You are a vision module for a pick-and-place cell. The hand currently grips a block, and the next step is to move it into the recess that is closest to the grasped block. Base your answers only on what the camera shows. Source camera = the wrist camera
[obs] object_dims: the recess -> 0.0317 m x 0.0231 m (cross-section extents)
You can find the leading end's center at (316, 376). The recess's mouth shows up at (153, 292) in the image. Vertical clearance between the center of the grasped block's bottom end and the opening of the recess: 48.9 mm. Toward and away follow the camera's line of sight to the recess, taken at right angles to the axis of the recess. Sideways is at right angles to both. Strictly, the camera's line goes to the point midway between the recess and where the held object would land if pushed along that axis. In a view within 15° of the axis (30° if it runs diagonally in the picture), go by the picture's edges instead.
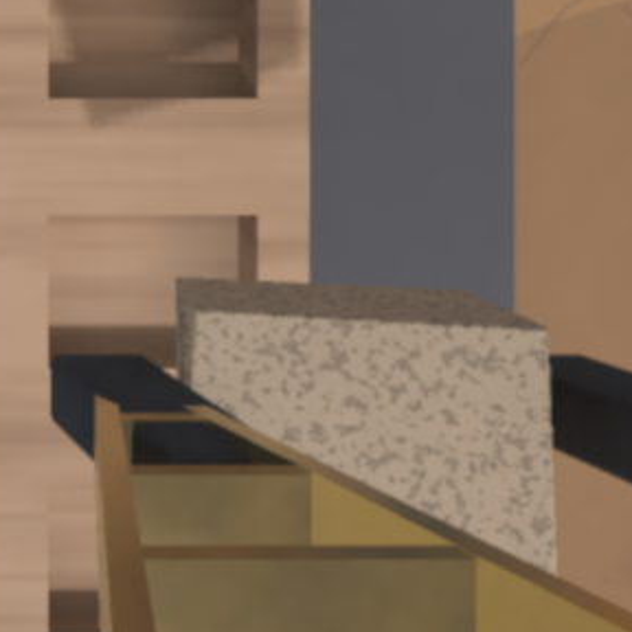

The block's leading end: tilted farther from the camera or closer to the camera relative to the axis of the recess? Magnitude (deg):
20.4 degrees farther

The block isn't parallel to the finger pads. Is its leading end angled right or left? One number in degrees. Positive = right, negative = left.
+20.7

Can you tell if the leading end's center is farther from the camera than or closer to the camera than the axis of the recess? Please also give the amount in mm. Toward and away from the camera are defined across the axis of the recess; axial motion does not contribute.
0.1 mm farther
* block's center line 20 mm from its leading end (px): (341, 411)
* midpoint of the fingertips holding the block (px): (317, 388)
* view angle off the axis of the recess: 22.7 degrees
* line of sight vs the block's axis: 10.8 degrees
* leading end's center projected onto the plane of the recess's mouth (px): (153, 292)
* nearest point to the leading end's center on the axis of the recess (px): (316, 375)
